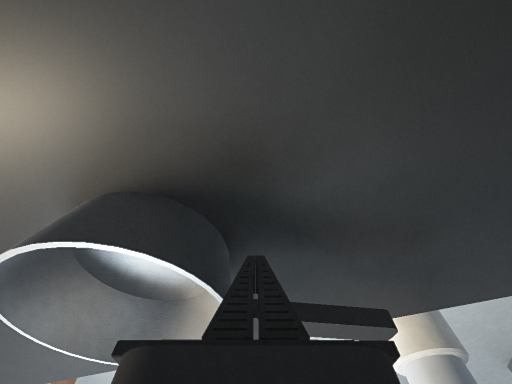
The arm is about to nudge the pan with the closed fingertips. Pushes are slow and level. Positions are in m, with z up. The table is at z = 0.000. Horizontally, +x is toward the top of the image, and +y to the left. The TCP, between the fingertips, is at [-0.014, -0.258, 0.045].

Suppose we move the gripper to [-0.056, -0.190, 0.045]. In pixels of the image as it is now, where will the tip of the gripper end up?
[158, 297]

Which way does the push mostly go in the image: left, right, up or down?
left

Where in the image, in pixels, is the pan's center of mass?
[151, 276]

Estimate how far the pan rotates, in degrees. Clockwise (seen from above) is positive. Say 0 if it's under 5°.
0

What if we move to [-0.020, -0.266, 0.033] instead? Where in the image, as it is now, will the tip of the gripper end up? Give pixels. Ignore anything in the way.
[268, 249]

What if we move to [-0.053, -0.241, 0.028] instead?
[233, 273]
